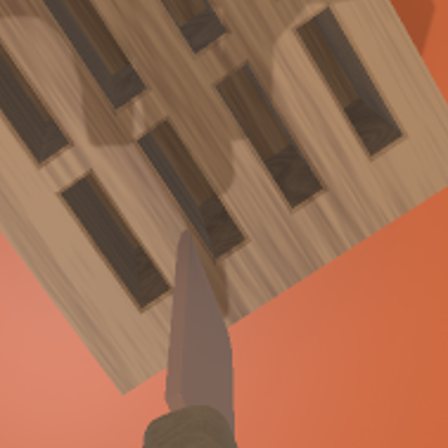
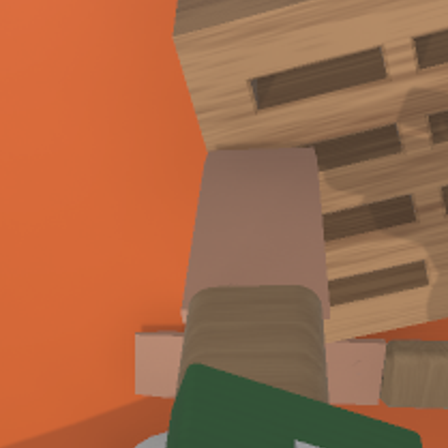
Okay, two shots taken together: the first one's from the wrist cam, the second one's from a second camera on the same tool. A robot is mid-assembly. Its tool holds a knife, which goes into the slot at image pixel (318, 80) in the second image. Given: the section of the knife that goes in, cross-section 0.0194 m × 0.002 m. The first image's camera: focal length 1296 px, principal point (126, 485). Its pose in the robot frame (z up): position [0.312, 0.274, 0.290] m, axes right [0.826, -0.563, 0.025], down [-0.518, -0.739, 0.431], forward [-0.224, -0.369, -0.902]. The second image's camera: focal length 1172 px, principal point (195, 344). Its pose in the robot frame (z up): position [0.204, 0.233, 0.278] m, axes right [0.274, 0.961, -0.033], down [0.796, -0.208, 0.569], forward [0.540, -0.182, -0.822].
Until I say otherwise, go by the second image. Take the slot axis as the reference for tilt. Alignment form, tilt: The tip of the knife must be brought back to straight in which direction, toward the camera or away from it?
The tip must be brought back 6° toward the camera.
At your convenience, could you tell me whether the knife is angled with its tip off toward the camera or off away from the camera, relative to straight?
Away
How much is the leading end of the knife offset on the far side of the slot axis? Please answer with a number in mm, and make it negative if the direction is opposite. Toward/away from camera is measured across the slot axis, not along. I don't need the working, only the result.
+10.6
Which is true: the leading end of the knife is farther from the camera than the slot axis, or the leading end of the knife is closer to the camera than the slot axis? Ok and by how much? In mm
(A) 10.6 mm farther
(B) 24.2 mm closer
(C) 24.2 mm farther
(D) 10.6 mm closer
A
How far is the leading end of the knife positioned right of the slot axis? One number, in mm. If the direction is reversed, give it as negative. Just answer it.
-11.1
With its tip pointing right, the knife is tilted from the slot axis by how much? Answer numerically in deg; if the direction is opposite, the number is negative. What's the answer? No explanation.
+1
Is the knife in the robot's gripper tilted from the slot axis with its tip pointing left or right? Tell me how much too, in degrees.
right, 1 degree
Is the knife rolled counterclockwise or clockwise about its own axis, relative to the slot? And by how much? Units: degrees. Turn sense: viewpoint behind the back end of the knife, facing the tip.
clockwise, 12 degrees
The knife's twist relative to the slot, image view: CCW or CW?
CW
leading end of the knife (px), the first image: (205, 282)
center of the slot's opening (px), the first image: (116, 243)
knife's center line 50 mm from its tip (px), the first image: (202, 417)
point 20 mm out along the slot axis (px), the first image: (119, 278)
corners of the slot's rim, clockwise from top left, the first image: (60, 194), (90, 173), (171, 290), (141, 309)
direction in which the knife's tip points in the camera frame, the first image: [0.06, -0.48, 0.87]
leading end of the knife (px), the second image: (261, 151)
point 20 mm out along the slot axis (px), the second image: (325, 128)
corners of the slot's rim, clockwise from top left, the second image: (250, 81), (381, 48), (387, 79), (258, 111)
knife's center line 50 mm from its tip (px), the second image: (256, 271)
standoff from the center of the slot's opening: 4.0 mm
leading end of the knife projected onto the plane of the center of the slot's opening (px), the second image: (260, 142)
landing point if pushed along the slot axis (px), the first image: (203, 275)
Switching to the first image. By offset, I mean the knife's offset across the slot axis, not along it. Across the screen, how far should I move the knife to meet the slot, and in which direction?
13.1 mm to the left
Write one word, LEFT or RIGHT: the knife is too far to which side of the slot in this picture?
RIGHT
